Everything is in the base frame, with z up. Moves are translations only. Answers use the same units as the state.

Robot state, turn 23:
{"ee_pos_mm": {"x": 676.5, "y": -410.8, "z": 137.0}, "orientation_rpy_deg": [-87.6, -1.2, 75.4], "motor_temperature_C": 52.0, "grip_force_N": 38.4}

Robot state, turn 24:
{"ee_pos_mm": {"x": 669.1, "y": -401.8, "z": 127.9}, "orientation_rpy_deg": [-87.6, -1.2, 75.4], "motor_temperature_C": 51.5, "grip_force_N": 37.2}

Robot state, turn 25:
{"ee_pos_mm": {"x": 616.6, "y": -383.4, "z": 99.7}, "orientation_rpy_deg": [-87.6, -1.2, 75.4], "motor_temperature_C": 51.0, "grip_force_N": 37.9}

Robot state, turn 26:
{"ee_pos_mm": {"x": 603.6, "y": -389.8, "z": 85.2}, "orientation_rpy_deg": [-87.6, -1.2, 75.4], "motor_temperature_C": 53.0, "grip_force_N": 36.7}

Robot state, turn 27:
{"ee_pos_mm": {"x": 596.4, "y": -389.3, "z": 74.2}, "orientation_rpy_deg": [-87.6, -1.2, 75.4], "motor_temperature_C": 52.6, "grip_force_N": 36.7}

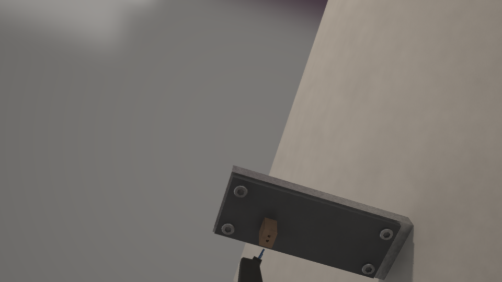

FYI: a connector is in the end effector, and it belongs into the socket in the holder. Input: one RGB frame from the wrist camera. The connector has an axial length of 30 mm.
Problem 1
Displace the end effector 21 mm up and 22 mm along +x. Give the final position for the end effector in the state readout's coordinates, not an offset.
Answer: {"x": 618.4, "y": -389.3, "z": 95.2}
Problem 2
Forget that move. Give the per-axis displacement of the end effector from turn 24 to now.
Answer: {"x": -72.7, "y": 12.5, "z": -53.7}
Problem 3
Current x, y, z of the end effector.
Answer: {"x": 596.4, "y": -389.3, "z": 74.2}
